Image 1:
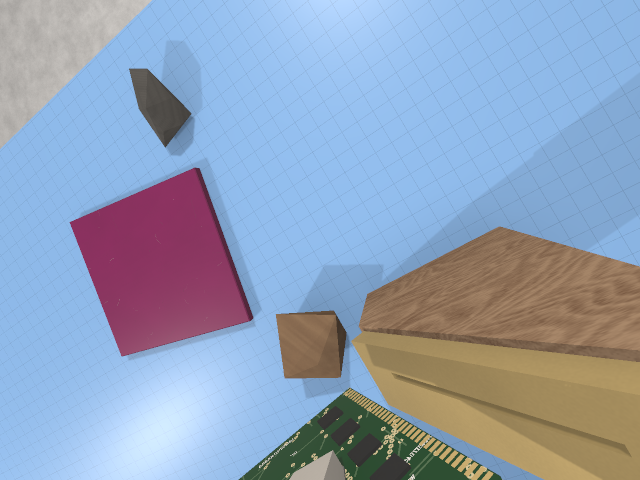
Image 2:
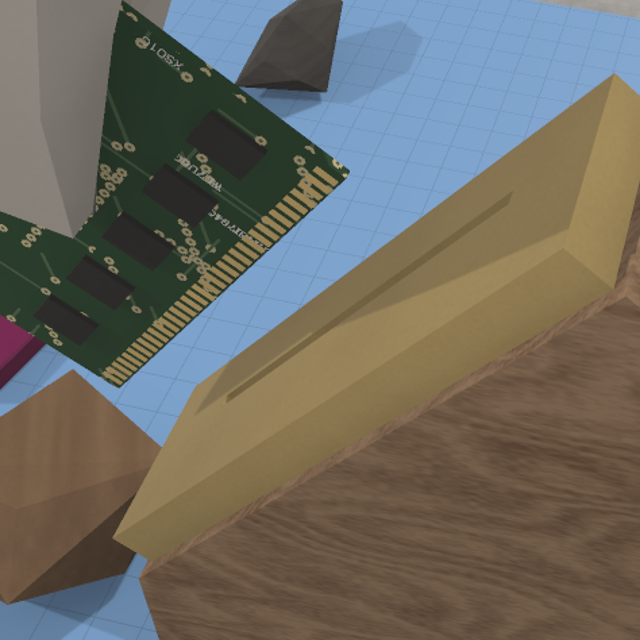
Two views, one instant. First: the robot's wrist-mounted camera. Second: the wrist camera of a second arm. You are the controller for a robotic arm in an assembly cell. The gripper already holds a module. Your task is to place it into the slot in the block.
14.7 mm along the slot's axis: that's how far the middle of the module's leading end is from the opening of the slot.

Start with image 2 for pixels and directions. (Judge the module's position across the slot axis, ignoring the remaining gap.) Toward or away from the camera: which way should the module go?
Toward the camera
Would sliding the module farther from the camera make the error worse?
Yes
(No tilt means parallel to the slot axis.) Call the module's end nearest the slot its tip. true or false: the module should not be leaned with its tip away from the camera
false
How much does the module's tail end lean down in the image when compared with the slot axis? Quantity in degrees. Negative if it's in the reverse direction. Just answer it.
1
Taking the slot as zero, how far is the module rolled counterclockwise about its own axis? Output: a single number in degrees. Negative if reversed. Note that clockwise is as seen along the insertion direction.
0
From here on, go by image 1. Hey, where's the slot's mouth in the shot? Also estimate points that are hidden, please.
(466, 399)
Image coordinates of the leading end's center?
(400, 418)
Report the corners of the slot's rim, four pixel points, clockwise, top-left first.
(391, 372), (620, 443), (628, 456), (395, 378)
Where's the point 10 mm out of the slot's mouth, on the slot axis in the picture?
(444, 423)
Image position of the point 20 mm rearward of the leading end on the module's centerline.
(350, 465)
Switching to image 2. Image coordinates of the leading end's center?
(220, 293)
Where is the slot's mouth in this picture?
(348, 312)
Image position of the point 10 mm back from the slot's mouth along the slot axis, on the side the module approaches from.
(295, 273)
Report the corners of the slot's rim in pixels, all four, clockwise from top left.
(228, 394), (510, 192), (505, 205), (222, 406)
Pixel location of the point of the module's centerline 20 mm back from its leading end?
(106, 216)
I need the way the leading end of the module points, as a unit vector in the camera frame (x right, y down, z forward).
[0.75, 0.58, 0.32]
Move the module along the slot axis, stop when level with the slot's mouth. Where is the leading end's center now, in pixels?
(297, 348)
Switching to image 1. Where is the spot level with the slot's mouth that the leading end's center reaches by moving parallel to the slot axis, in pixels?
(431, 387)
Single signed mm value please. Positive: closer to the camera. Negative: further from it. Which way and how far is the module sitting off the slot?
-11.8
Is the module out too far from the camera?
Yes
